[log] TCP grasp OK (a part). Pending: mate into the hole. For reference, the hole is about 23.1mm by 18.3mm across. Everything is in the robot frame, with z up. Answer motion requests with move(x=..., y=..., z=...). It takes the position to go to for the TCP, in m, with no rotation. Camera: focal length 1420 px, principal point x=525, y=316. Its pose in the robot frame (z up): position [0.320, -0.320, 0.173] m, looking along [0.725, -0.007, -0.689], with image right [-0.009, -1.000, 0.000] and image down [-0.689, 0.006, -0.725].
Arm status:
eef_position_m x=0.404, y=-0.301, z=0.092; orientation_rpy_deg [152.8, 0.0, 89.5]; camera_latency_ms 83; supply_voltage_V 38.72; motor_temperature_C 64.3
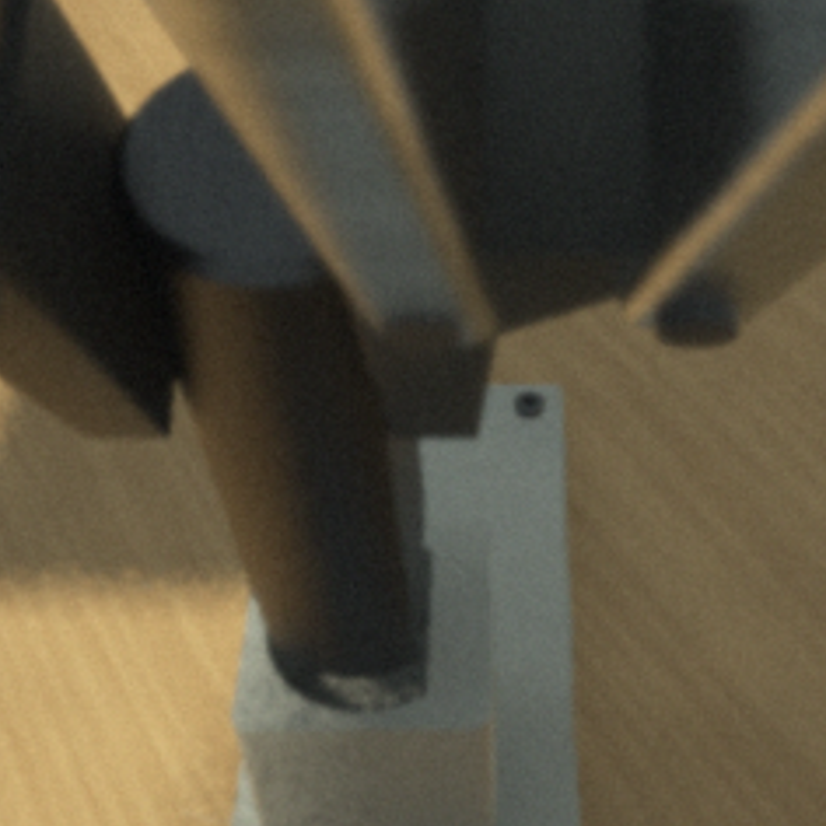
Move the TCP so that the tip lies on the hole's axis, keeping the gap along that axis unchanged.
move(x=0.404, y=-0.301, z=0.092)
